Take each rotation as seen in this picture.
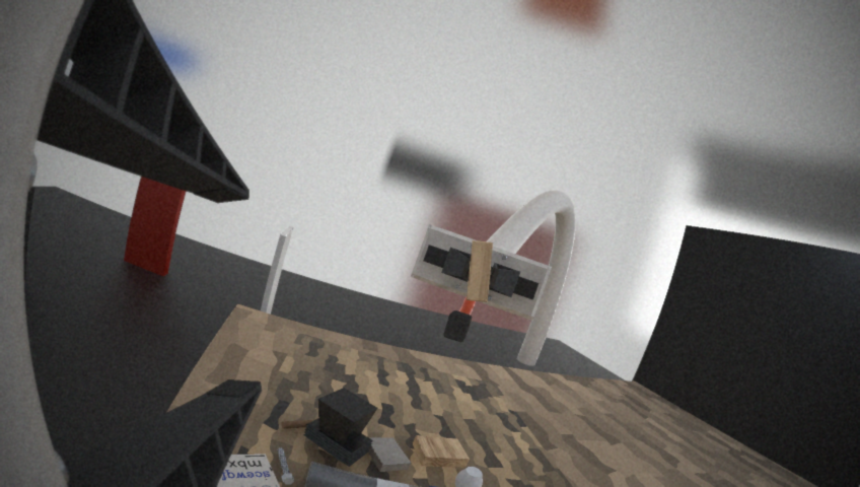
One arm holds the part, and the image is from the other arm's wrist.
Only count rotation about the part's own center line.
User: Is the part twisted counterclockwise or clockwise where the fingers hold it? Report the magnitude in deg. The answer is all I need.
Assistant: Counterclockwise, 14 deg
